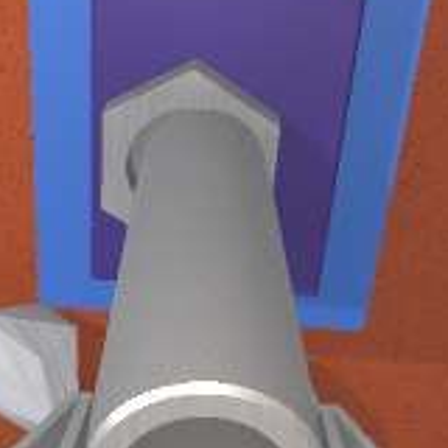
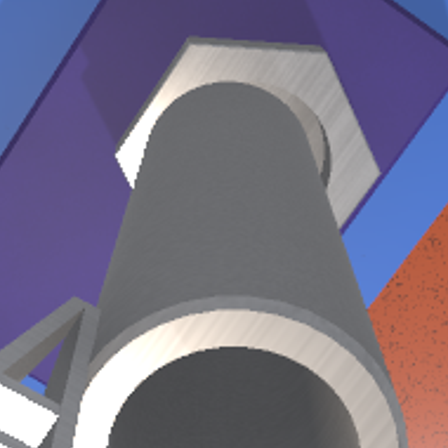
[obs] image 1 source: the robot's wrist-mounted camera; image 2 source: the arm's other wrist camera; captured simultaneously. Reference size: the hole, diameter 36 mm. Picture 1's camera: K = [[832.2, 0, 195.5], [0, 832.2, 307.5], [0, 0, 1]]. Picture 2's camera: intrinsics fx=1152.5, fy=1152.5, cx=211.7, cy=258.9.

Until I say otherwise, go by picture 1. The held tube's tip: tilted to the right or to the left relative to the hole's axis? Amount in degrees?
left, 2°
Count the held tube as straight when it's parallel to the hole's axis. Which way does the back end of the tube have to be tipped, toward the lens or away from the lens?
Away from the lens
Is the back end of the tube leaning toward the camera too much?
Yes
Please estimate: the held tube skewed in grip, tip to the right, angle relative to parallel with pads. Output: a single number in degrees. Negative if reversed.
-2
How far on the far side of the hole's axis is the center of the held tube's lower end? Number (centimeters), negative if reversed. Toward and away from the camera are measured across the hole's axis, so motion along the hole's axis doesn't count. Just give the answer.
-0.20
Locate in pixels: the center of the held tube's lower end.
(203, 170)
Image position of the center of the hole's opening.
(188, 169)
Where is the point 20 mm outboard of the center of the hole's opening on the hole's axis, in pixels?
(184, 197)
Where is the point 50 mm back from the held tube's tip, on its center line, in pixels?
(203, 244)
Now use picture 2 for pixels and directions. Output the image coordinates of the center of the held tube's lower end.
(227, 165)
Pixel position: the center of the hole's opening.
(248, 164)
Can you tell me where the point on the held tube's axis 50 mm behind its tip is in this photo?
(228, 232)
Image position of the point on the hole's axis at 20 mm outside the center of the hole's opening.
(254, 186)
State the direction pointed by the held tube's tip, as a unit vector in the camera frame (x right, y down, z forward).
[0.01, -0.30, 0.95]
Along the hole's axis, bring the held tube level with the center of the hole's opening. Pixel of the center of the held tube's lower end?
(226, 160)
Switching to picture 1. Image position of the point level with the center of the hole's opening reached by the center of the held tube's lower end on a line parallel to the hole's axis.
(203, 164)
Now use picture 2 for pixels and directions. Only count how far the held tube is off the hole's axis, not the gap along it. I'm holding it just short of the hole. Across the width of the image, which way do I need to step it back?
To the right.
